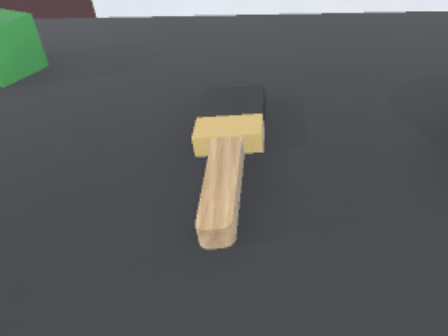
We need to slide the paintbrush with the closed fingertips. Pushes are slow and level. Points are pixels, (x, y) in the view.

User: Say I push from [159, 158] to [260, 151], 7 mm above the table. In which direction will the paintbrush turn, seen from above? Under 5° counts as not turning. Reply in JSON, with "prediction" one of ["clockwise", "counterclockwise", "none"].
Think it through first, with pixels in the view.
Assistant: In the view, it goes mostly right.
The center of mass is at [228, 142].
The push's line passes below the center of mass.
Pushing right, below the center of mass, turns it counterclockwise.
Answer: {"prediction": "counterclockwise"}
